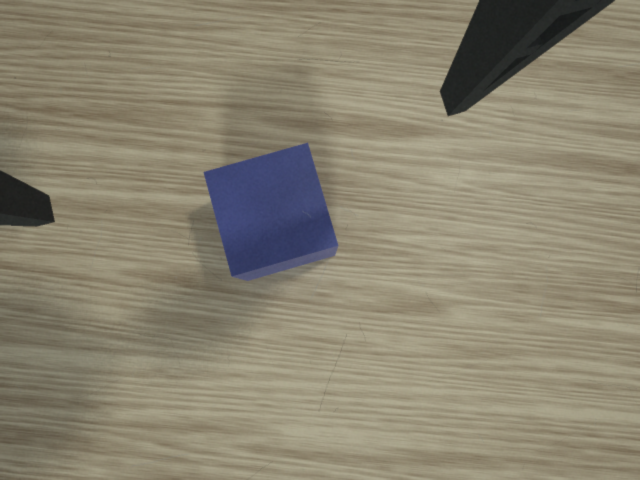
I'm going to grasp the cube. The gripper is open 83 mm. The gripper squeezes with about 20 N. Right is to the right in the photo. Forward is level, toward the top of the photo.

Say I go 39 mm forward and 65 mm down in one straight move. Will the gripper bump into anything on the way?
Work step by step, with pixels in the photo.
Path of the gripper's tip: [250, 155] to [277, 100]
Height above the table: 97 mm to 32 mm
Nothing is in the way.
Answer: No
